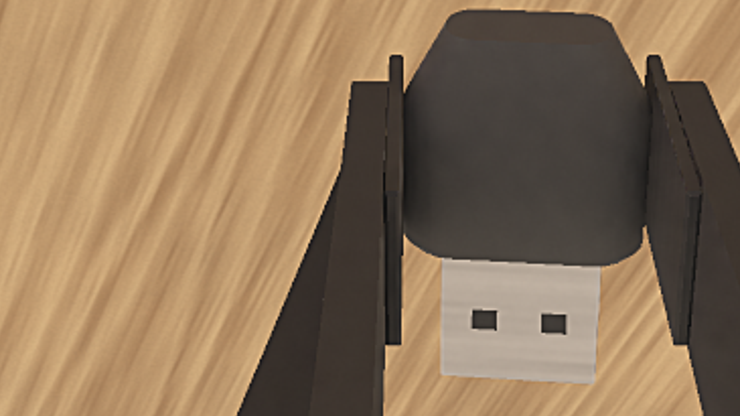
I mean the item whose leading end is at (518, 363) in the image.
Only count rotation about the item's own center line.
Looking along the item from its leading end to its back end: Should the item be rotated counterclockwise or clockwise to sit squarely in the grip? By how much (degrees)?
Clockwise, 6 degrees
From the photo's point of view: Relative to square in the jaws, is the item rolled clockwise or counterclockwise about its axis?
Clockwise
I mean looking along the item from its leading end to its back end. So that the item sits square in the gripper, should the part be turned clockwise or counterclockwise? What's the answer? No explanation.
Clockwise
